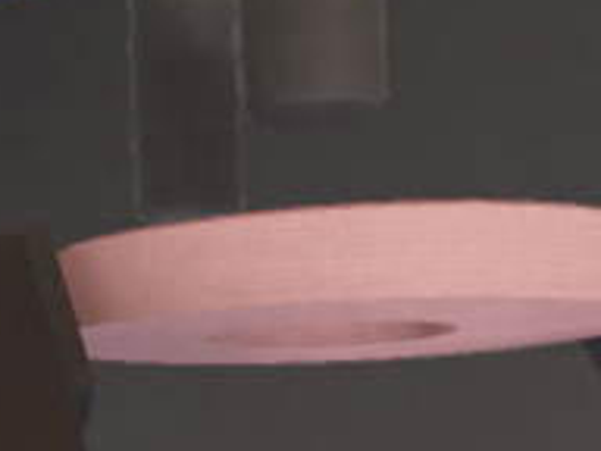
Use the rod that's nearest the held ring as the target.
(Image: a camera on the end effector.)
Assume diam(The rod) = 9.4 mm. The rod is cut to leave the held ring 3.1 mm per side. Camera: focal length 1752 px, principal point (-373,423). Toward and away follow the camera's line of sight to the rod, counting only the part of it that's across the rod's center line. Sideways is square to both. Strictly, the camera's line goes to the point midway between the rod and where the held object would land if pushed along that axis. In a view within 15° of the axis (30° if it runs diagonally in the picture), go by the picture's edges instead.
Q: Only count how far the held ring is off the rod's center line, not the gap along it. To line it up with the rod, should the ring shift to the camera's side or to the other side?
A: the other side
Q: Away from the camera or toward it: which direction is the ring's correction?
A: Away from the camera.
